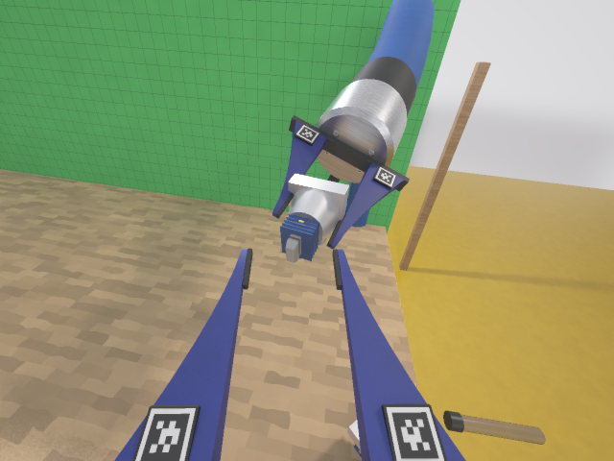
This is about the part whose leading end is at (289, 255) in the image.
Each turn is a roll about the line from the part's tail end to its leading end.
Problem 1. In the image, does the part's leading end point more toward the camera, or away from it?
toward
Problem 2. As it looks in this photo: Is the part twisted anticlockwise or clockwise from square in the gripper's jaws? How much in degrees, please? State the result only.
20° anticlockwise
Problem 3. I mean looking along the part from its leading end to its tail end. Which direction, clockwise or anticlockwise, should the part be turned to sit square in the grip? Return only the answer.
clockwise
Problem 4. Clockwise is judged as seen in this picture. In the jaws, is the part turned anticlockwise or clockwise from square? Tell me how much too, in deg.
20° anticlockwise
